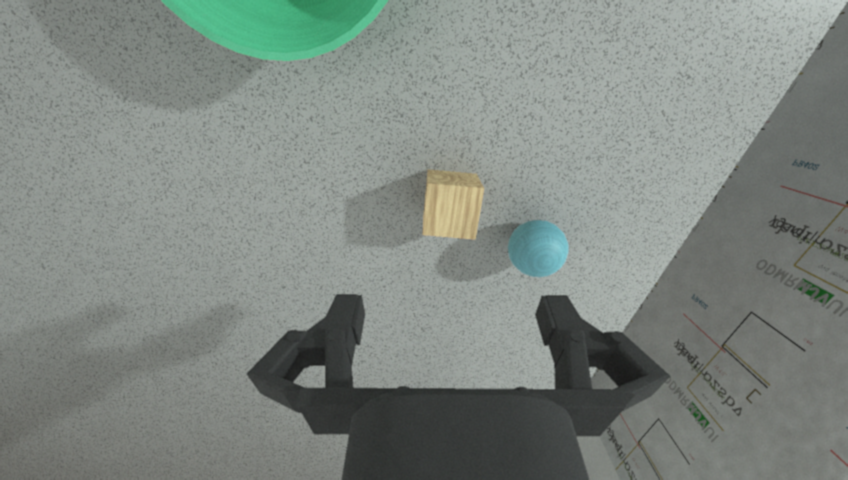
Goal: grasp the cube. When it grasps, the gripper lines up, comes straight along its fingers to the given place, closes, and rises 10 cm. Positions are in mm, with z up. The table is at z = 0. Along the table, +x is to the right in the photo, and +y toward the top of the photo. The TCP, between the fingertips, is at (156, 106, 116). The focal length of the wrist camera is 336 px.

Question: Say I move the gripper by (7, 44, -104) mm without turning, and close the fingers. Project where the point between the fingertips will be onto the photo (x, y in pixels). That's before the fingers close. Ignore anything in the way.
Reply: (454, 153)

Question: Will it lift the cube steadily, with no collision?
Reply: No.

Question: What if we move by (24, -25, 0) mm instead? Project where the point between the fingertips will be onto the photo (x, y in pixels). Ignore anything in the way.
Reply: (500, 348)

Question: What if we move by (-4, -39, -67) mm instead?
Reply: (436, 290)
